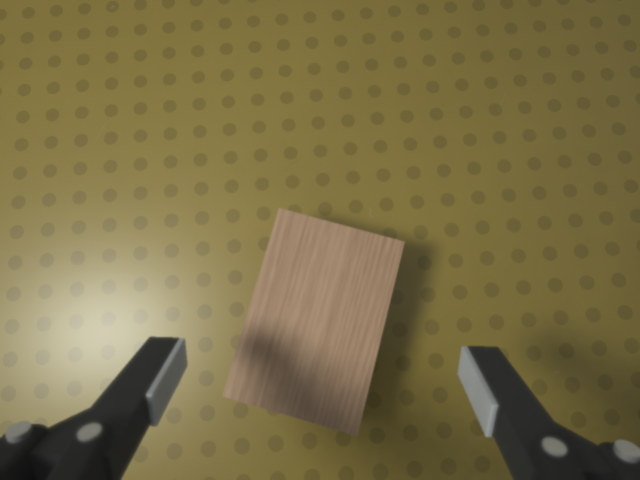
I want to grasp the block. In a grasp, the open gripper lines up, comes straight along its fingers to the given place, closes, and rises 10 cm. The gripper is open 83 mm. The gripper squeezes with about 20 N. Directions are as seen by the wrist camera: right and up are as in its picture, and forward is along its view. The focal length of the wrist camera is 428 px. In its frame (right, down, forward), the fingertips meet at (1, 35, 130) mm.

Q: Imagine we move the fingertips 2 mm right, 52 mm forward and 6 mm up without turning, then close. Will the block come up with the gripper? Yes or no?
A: Yes

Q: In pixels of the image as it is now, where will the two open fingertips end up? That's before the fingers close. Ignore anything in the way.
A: (228, 306) and (423, 311)

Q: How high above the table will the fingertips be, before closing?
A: 10 mm

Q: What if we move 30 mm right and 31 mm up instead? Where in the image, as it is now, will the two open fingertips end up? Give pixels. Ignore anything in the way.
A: (286, 248) and (559, 255)

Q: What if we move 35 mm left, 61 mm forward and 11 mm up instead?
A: (151, 292) and (336, 297)

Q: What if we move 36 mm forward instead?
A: (215, 327) and (429, 333)

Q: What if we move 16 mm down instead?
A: (186, 403) and (459, 411)

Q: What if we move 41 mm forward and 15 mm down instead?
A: (218, 362) and (425, 368)

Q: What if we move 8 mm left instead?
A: (160, 351) and (433, 359)
